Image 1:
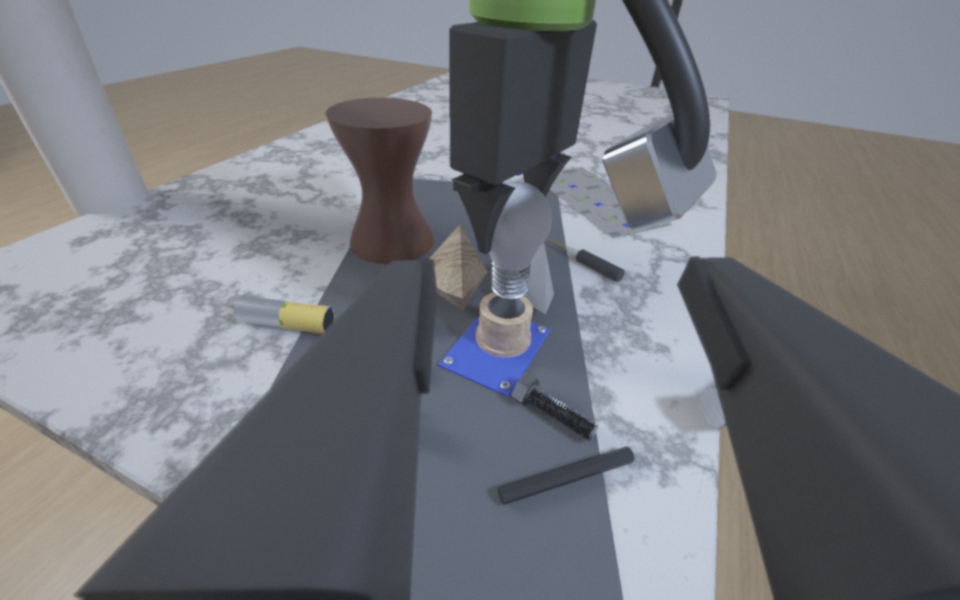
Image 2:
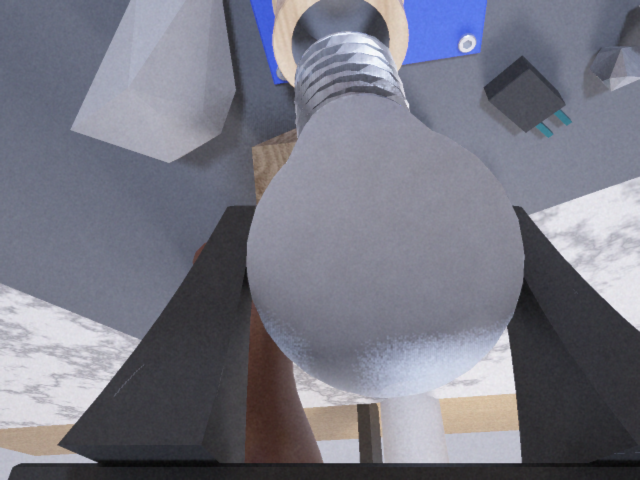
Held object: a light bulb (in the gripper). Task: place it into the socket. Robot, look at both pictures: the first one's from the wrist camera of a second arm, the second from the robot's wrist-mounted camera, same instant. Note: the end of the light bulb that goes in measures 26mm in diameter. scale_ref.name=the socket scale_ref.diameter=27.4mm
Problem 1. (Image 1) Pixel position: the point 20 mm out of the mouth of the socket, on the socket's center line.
[508, 284]
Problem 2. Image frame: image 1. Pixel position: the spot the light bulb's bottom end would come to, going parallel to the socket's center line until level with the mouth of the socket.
[508, 307]
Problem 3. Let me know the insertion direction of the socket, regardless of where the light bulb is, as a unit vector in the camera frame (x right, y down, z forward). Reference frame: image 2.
[0.00, -0.80, 0.60]
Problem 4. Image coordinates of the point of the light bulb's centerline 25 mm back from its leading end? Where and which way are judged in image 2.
[357, 144]
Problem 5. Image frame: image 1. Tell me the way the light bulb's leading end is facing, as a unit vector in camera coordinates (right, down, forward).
[0.00, 0.74, 0.67]
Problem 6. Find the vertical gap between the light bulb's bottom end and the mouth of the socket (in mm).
18.0
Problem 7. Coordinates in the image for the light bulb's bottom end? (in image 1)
[510, 287]
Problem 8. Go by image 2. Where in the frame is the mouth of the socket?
[340, 46]
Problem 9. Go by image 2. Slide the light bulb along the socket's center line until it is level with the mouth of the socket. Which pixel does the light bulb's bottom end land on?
[341, 41]
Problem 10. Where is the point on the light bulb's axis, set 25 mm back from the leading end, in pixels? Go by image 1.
[511, 259]
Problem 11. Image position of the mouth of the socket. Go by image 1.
[506, 306]
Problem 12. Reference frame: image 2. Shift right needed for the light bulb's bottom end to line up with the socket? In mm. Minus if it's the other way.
-0.5
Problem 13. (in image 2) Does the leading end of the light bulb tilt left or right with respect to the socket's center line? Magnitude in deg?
5° left
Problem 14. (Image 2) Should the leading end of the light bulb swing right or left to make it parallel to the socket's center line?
right
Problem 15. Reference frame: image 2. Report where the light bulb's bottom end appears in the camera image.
[344, 78]
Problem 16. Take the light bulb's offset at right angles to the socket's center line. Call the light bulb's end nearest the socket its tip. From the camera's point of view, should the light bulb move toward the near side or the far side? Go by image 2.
Toward the far side.
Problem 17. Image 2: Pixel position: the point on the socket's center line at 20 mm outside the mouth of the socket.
[342, 89]
